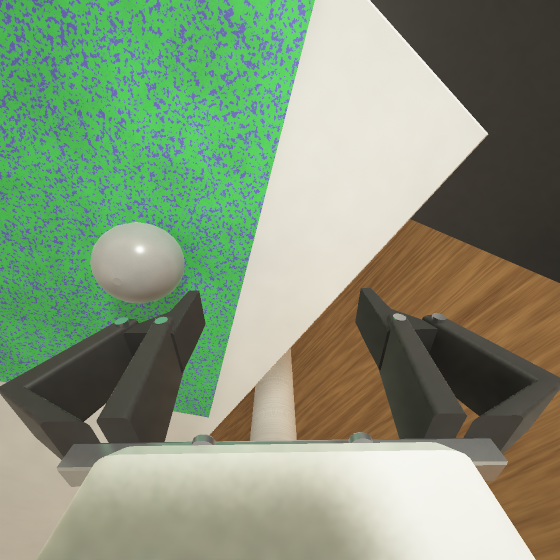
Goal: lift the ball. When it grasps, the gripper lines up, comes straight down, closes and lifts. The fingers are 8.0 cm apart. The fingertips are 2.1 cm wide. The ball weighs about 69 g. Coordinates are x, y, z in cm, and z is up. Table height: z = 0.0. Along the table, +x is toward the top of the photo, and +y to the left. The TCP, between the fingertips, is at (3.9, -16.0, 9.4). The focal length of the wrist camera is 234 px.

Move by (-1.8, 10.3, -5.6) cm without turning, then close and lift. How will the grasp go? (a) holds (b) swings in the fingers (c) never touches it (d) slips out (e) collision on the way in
a

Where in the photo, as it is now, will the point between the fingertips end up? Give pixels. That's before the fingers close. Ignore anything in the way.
(145, 286)

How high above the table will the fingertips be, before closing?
3.7 cm

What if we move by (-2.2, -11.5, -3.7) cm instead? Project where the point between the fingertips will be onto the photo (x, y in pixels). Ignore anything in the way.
(444, 303)

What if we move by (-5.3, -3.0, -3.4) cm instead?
(319, 341)
